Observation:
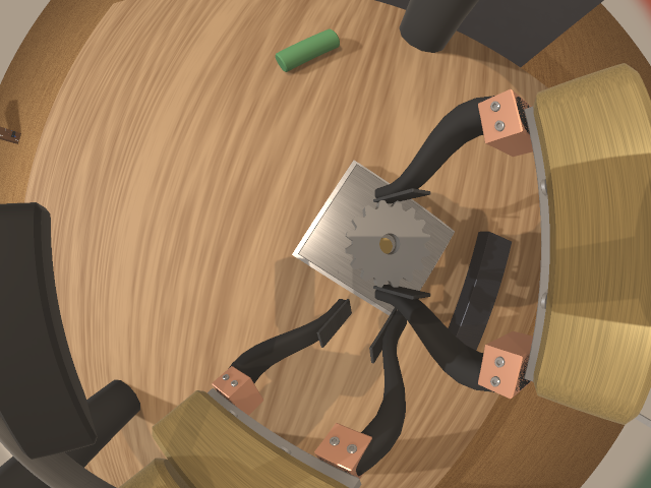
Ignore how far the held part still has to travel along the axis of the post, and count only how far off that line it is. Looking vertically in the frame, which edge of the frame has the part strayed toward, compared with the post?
The top edge

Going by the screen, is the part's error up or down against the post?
The error is up on the screen.
